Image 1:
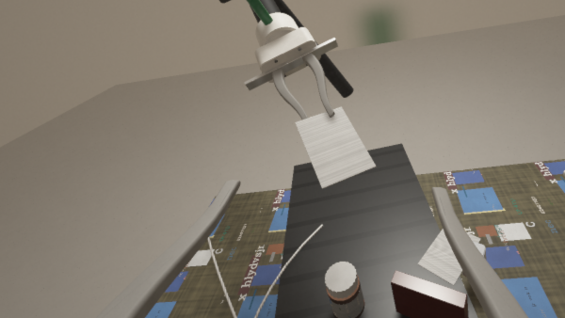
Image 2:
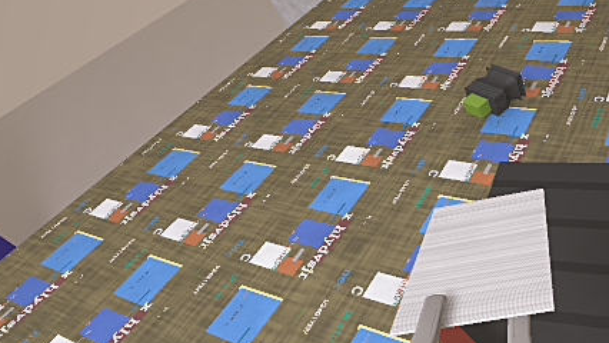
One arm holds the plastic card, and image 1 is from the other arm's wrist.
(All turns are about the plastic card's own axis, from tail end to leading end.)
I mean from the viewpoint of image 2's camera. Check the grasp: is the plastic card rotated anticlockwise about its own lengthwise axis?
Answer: yes

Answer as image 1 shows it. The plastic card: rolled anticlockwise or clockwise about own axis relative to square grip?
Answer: clockwise

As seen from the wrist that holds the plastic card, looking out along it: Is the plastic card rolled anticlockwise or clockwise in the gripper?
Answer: anticlockwise

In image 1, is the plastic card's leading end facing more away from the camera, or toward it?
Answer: toward

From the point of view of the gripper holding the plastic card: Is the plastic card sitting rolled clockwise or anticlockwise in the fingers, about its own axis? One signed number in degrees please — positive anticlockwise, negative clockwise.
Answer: 13
